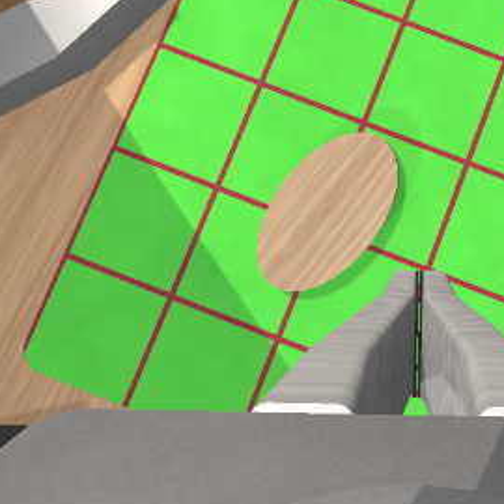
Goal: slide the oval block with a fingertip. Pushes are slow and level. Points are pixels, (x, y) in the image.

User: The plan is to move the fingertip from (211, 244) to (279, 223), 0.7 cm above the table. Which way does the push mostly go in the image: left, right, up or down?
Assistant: right

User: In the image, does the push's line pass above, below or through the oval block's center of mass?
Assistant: Through it

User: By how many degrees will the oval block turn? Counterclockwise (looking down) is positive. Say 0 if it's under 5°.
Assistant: 0
